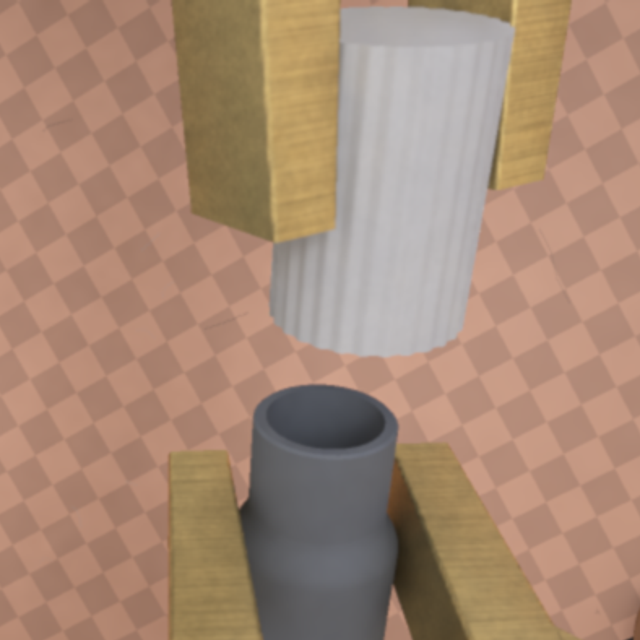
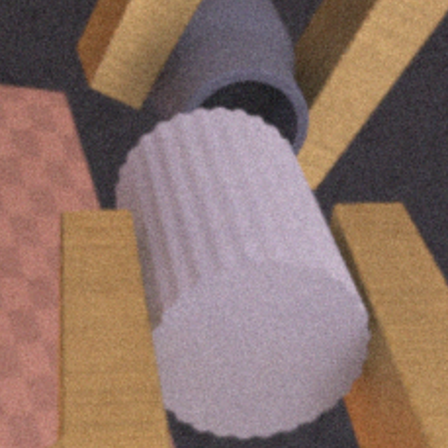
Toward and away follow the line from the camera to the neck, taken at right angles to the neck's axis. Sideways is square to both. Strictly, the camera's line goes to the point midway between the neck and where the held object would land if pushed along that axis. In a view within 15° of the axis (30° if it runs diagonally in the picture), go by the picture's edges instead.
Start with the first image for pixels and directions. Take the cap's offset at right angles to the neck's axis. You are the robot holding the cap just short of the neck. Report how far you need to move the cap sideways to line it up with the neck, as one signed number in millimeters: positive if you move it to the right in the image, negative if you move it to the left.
-3.2 mm

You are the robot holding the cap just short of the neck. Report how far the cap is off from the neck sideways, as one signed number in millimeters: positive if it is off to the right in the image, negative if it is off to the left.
+3.2 mm

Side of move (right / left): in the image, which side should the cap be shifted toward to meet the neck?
Left

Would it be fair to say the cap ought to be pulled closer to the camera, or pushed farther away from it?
pulled
